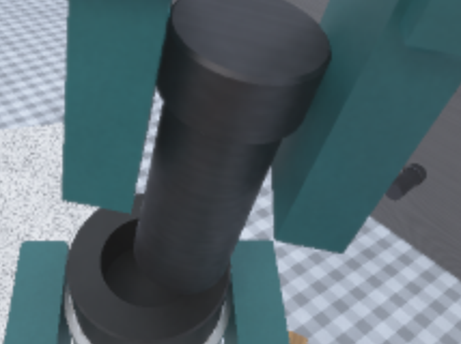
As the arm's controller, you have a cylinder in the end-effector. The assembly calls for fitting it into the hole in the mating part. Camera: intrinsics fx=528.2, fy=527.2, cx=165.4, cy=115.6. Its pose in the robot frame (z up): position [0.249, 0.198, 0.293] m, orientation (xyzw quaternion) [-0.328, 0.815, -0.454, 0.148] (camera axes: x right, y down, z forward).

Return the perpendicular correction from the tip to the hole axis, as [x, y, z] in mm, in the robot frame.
[3.4, 3.9, -0.2]
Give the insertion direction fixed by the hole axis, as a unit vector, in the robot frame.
[0.15, -0.19, -0.97]
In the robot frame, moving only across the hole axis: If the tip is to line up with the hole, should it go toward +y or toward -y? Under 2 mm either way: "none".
+y
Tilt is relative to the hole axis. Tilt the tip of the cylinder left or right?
Right
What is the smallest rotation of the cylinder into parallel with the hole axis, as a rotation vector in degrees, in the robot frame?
[-7, 2, -1]
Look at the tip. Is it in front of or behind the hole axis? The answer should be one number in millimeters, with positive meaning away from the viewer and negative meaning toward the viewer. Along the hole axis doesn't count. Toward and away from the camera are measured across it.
1
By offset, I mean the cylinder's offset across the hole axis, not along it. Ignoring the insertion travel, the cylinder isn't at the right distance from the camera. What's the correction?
Bring it closer to the camera.
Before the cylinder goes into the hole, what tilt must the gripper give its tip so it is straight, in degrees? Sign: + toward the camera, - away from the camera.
-4°
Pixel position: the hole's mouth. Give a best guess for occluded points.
(149, 259)
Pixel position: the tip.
(181, 250)
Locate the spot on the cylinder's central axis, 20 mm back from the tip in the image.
(206, 170)
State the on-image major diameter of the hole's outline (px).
98
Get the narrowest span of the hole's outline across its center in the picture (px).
89
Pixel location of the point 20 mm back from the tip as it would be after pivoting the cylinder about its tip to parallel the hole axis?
(189, 176)
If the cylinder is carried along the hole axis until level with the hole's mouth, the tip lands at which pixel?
(180, 256)
